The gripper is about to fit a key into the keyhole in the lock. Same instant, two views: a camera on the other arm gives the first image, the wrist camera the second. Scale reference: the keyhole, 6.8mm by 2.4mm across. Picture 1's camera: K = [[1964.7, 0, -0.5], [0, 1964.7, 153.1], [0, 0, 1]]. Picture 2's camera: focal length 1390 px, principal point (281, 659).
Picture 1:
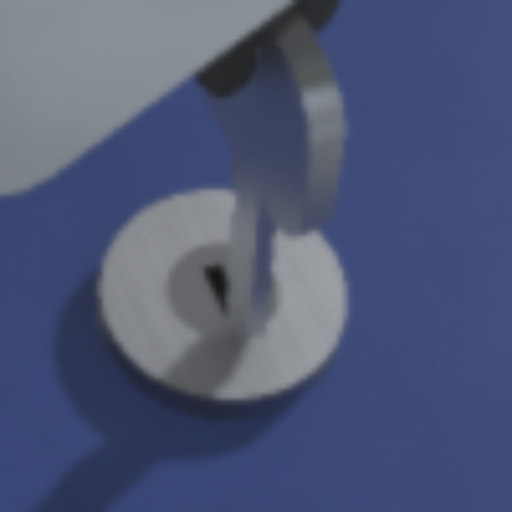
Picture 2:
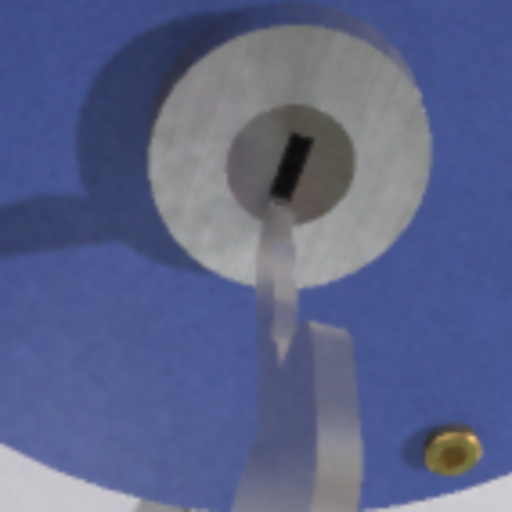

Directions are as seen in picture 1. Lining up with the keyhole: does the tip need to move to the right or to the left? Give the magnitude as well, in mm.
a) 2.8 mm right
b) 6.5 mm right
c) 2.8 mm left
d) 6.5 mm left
c

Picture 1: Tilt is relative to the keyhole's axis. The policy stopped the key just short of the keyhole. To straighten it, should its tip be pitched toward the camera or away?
Its tip should be pitched toward the camera.

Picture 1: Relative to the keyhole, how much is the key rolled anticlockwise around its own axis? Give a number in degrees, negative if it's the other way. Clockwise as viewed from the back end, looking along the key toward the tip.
2.3

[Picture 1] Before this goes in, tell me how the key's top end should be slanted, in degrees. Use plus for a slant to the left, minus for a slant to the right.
-3.3°

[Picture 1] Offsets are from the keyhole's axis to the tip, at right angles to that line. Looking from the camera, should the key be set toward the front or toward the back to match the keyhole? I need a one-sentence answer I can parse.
It should be set toward the back.

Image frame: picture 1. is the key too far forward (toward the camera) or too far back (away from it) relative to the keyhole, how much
too far forward, 4.2 mm
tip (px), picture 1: (242, 326)
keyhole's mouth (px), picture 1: (223, 290)
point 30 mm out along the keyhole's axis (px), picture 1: (251, 129)
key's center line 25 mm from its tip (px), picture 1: (252, 201)
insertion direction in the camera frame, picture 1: [0.00, 0.59, 0.81]
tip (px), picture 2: (275, 214)
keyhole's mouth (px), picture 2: (290, 167)
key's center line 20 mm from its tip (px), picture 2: (279, 330)
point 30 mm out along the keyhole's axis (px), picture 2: (322, 353)
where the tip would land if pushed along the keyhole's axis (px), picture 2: (275, 213)
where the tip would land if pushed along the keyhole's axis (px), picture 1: (242, 327)

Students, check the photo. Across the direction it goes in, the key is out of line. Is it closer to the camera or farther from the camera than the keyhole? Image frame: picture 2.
Farther

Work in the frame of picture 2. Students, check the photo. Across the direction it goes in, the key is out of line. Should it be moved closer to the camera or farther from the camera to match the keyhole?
Closer

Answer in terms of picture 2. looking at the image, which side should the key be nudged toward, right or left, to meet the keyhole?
right

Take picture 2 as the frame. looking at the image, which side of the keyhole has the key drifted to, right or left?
left
